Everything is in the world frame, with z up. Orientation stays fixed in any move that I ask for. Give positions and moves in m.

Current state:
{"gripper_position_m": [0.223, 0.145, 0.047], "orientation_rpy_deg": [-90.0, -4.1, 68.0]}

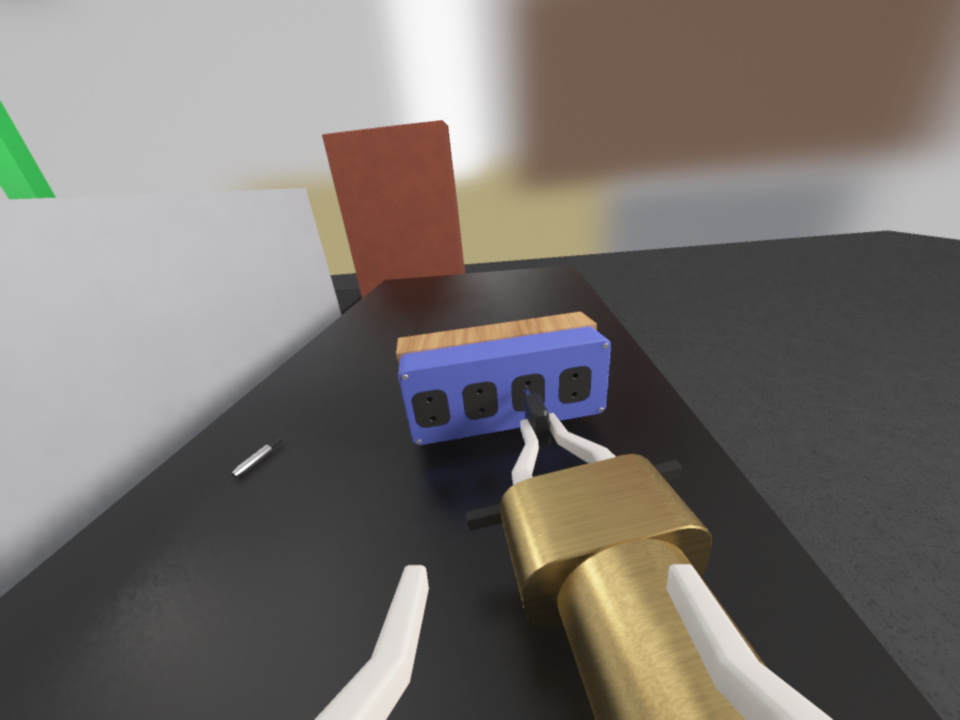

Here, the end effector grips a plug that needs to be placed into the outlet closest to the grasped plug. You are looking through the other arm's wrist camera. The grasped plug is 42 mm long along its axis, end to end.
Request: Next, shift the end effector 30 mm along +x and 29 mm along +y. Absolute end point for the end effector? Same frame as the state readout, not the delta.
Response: [0.253, 0.174, 0.047]

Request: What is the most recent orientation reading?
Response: [-90.0, -4.1, 68.0]
